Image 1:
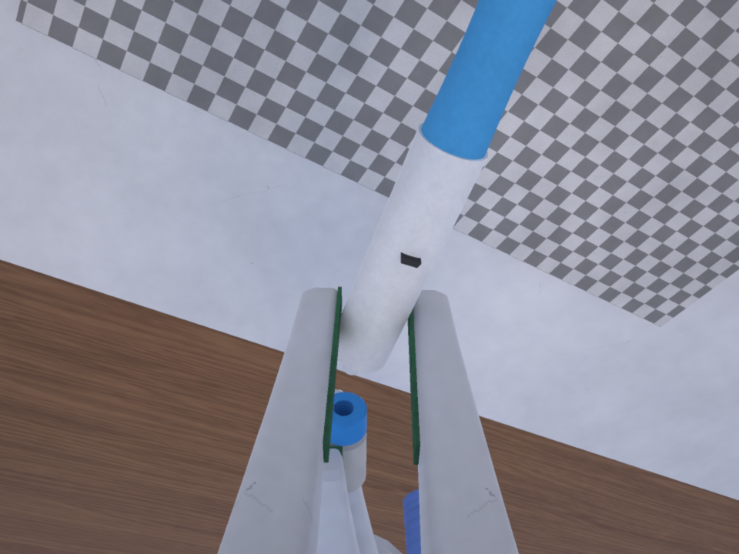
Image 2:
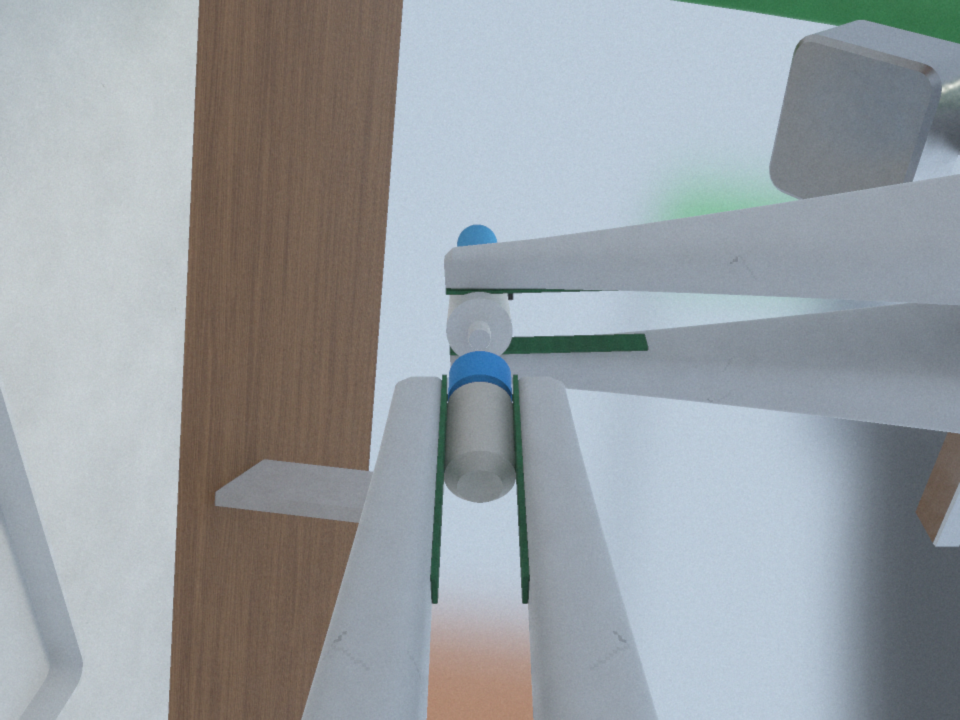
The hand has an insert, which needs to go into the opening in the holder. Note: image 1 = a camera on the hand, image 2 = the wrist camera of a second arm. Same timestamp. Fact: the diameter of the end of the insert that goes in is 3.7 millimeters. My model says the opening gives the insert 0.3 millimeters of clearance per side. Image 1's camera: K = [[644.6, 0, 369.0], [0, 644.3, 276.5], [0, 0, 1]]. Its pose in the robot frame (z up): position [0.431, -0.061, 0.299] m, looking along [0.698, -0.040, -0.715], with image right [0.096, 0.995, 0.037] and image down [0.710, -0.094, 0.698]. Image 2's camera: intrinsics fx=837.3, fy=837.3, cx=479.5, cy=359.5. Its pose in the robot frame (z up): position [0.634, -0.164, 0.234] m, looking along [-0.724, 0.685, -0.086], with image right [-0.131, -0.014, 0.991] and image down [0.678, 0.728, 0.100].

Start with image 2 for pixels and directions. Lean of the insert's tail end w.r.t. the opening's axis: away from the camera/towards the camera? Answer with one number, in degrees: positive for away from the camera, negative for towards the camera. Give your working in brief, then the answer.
Tip at [479, 339]
50 mm back along its center line: [477, 273]
If it were straight, that would be at [479, 203]
The difference has a component of 63.8 px away from the camera
At about 4.07 px/mm, that's 63.8 / 4.07 = 15.7 mm
Its tail end leans asin(15.7 / 50) = 18° that way, so its tip points towards the camera
Final answer: 18

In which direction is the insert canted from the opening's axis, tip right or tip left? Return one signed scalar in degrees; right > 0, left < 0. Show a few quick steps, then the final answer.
Tip at [479, 339]
50 mm back along its center line: [477, 273]
If it were straight, that would be at [479, 203]
The difference has a component of 1.7 px left
At about 4.59 px/mm, that's 1.7 / 4.59 = 0.4 mm
Its tail end leans asin(0.4 / 50) = 0° that way
Final answer: 0

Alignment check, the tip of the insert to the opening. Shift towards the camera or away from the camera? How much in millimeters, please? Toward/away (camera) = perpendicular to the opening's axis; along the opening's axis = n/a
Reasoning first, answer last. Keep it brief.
Image 2: tip at [479, 339], opening at [480, 374]
Image 1: tip at [350, 368], opening at [343, 407]
Let g be the gap along the axis, d the offset away from image 2's camera, and s the offset to the right in image 2
s ≈ -0.1 mm
In image 2 it looks 5.8 mm out along the axis: 0.61 g - 0.79 d = 5.8
In image 1 it looks 1.5 mm across the axis (right is positive): 1.0 d - 0.03 s = 1.5
Solving: g = 11.4 mm, d = 1.5 mm
Final answer: Towards, 1.5 mm
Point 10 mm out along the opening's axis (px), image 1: [343, 373]
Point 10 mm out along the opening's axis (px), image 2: [480, 336]
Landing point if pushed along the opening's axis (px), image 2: [479, 381]
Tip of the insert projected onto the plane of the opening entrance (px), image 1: [350, 407]
